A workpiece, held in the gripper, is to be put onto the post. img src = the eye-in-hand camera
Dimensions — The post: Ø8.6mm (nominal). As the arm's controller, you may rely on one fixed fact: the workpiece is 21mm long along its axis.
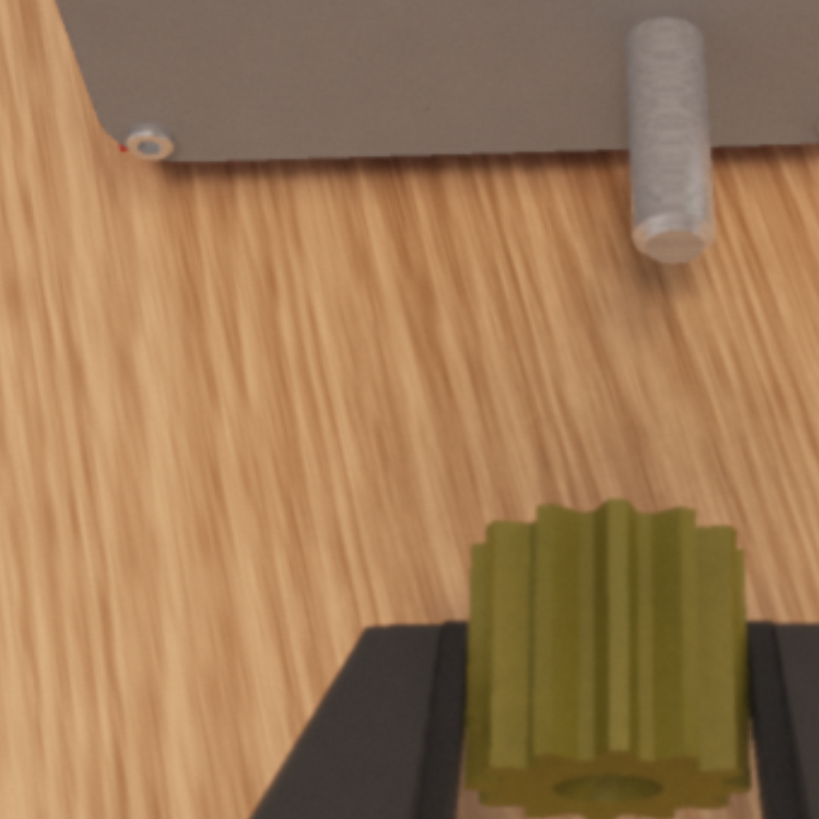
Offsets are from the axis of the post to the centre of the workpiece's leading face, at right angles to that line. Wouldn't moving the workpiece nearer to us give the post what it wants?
No

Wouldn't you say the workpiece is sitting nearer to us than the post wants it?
Yes

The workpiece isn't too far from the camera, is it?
No, it isn't.

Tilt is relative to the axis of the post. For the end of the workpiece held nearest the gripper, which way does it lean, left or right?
left

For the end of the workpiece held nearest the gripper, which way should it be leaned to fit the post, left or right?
right

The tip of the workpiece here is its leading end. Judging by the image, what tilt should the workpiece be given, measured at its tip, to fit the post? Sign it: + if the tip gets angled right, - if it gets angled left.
-2°

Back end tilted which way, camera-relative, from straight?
Away from the camera.

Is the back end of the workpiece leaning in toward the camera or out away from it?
away

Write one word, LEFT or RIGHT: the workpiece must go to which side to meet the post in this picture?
RIGHT

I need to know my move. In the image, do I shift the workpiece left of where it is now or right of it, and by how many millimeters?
Right of it, 7.5 mm

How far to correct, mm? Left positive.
-7.5 mm
